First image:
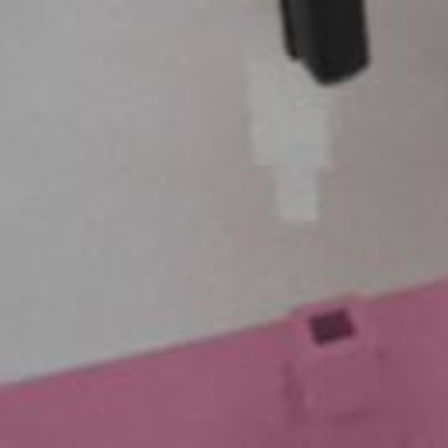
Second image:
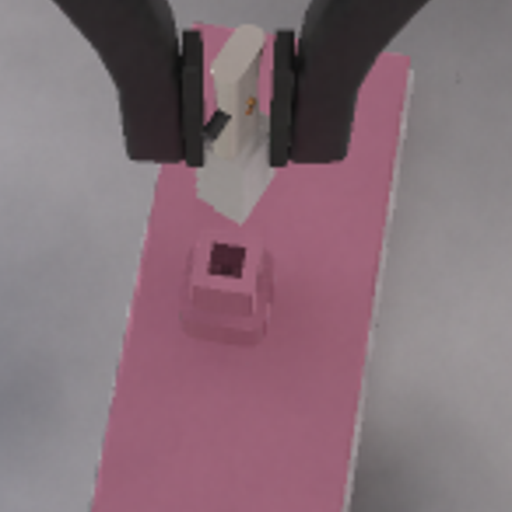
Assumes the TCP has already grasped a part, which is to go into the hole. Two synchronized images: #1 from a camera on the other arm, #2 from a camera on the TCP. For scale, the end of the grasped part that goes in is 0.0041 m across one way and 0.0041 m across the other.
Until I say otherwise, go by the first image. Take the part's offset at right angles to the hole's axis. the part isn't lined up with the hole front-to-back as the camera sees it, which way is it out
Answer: back, away from the camera
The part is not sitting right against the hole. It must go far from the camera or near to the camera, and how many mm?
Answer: Near to the camera, by 0.8 mm.
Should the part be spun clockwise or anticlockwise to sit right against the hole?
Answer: anticlockwise
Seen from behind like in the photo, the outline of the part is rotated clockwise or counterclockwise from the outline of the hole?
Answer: clockwise
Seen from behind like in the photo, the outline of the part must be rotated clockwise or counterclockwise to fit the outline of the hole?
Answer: counterclockwise
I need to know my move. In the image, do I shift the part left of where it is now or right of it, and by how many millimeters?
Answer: Right of it, 1.4 mm
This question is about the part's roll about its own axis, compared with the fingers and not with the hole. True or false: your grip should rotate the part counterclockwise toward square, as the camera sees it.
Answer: True
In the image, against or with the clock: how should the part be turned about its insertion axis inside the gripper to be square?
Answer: against the clock
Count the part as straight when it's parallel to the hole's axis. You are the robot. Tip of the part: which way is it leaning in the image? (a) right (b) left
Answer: b
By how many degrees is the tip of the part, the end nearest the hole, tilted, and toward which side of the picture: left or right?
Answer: 3° to the left
